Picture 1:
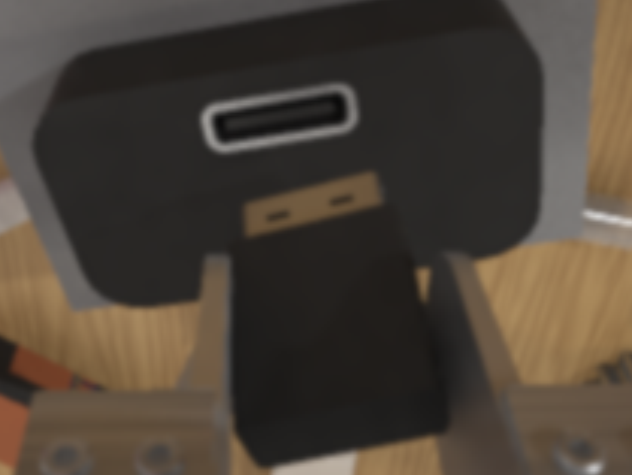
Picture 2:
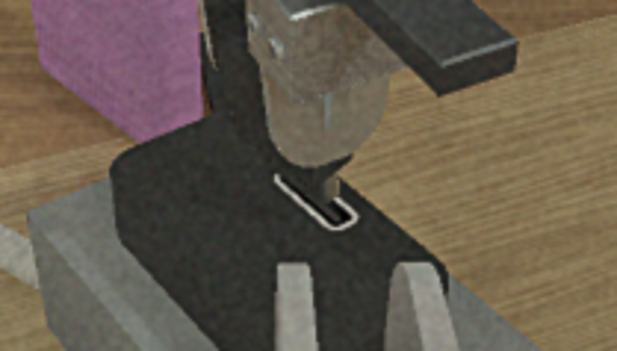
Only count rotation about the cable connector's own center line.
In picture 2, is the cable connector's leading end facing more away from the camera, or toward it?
Away
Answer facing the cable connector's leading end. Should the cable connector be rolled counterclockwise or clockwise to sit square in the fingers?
Counterclockwise
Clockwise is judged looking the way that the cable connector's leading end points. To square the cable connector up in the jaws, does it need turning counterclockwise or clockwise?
Clockwise
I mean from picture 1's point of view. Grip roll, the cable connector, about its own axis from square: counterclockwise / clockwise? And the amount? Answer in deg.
17° counterclockwise
